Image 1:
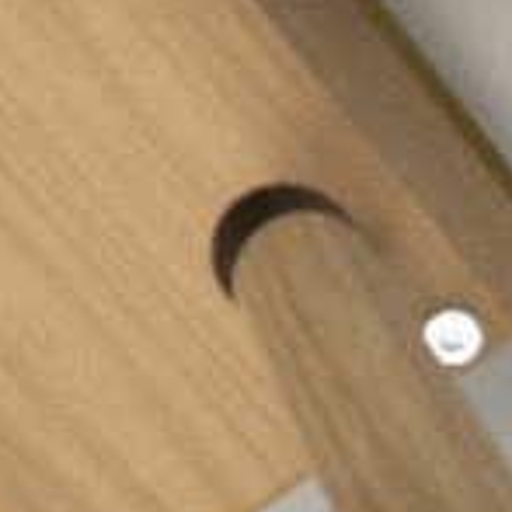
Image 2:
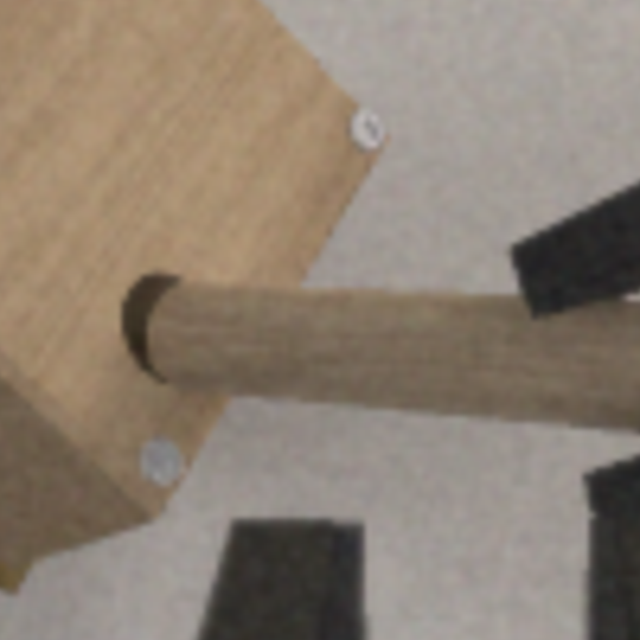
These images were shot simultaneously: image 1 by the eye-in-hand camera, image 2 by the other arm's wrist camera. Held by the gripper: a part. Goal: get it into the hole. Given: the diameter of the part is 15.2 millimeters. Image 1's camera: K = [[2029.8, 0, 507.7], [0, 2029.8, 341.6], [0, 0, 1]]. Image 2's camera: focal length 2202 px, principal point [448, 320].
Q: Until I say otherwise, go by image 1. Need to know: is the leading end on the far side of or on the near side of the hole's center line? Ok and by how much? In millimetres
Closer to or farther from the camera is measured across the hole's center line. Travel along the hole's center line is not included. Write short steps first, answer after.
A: Image 1: leading end at [300, 272], hole at [286, 255]
Image 2: leading end at [181, 336], hole at [169, 328]
Let g be the gap along the axis, d the offset away from image 1's camera, and s the offset to the right in image 1
s ≈ 1.9 mm
In image 1 it looks 1.3 mm out along the axis: 0.38 g + 0.93 d - 0.01 s = 1.3
In image 2 it looks 1.0 mm out along the axis: 0.63 g - 0.69 d - 0.35 s = 1.0
Solving: g = 2.9 mm, d = 0.2 mm
Answer: 0.2 mm to the far side
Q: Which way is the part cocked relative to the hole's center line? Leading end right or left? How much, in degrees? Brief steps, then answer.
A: Leading end at [300, 272]
50 mm back along its center line: [416, 482]
If it were straight, that would be at [239, 491]
The difference has a component of 167.4 px right
At about 11.79 px/mm, that's 167.4 / 11.79 = 14.2 mm
Its tail end leans asin(14.2 / 50) = 16° that way, so its leading end points left
Answer: 16° left
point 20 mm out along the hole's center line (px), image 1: [264, 328]
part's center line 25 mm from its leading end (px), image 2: [301, 344]
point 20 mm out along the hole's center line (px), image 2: [255, 290]
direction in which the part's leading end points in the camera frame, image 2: [-0.72, -0.04, 0.70]
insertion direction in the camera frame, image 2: [-0.67, 0.26, 0.70]
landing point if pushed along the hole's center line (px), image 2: [168, 341]
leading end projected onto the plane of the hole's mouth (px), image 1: [303, 262]
